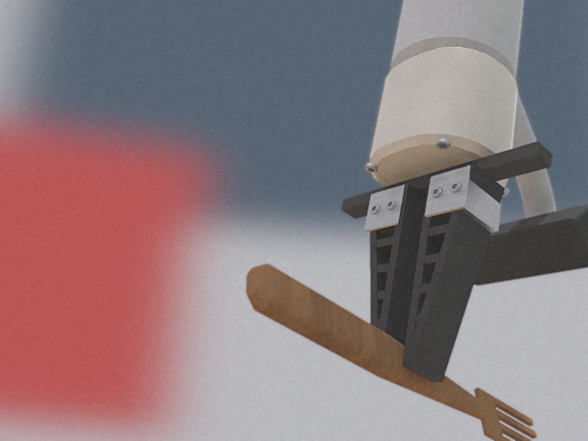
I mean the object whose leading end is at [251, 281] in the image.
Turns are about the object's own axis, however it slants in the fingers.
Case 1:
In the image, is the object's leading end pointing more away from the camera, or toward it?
toward
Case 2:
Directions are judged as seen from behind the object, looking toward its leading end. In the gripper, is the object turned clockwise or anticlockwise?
clockwise
